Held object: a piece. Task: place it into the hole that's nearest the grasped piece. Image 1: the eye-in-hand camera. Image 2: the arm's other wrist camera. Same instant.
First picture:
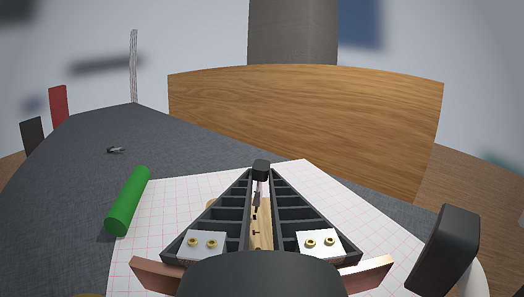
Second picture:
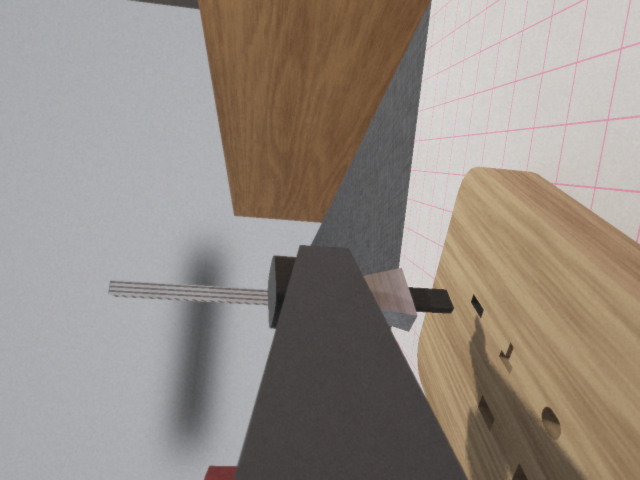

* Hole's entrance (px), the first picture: (254, 217)
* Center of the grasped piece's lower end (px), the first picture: (256, 210)
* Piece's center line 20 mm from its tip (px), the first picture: (258, 193)
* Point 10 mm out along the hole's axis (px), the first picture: (254, 209)
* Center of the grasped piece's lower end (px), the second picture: (449, 301)
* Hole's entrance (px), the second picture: (477, 305)
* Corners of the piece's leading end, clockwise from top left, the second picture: (446, 289), (454, 308), (451, 313), (443, 294)
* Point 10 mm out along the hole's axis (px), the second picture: (442, 303)
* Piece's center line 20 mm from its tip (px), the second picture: (380, 297)
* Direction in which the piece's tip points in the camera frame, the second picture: [0.97, 0.08, 0.22]
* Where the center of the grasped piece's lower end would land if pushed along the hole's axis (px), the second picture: (479, 303)
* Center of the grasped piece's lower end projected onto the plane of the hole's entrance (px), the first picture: (256, 217)
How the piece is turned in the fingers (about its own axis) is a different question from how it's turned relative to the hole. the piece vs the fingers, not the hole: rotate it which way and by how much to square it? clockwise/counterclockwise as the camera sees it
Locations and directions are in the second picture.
counterclockwise, 10°
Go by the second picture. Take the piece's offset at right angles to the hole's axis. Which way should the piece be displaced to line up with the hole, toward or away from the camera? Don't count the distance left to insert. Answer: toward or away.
away
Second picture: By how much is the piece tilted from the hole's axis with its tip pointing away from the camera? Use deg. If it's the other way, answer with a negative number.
+6
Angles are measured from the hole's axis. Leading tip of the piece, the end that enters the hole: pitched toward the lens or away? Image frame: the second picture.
Away
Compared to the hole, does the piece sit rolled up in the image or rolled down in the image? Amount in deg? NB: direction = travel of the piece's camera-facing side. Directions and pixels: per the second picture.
15° down
